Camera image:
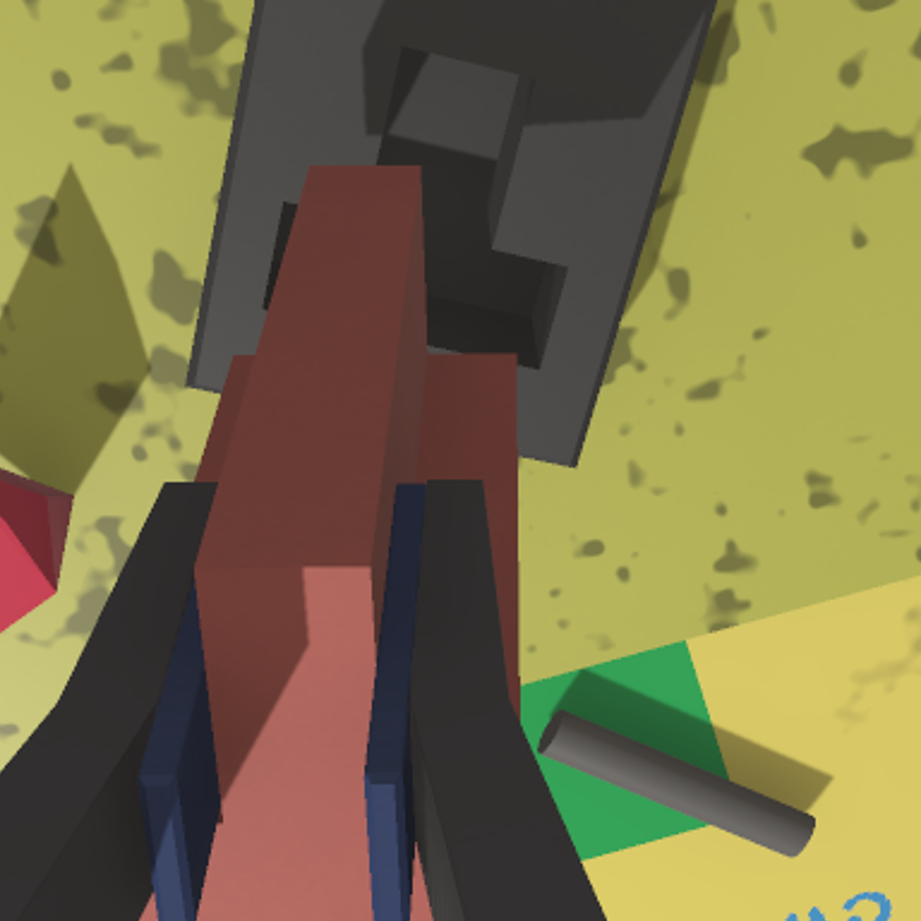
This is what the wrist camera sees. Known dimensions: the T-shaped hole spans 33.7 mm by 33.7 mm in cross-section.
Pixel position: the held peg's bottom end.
[372, 305]
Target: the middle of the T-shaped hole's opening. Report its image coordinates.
[434, 206]
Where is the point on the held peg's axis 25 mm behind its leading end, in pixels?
[355, 412]
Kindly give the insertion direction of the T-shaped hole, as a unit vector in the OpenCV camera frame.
[-0.06, -0.50, 0.86]
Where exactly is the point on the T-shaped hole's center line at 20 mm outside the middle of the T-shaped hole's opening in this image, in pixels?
[437, 268]
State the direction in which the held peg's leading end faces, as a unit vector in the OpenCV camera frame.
[-0.02, -0.52, 0.85]
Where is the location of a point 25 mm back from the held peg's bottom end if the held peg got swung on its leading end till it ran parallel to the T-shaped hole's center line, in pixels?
[367, 407]
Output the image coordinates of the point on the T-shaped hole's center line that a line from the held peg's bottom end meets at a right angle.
[437, 285]
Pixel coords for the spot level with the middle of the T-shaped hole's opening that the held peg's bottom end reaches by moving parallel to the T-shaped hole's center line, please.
[376, 225]
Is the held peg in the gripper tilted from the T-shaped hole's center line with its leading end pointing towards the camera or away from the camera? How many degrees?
1 degree towards
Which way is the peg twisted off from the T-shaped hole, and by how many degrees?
Counterclockwise, 15°
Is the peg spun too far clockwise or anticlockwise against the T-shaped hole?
anticlockwise
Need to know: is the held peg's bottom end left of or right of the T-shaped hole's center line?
left
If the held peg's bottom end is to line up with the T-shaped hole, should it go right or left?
right
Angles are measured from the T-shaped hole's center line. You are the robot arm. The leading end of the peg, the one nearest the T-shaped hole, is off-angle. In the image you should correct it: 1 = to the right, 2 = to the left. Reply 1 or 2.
2
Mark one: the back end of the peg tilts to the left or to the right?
left
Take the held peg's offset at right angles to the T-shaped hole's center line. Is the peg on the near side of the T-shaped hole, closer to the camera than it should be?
No
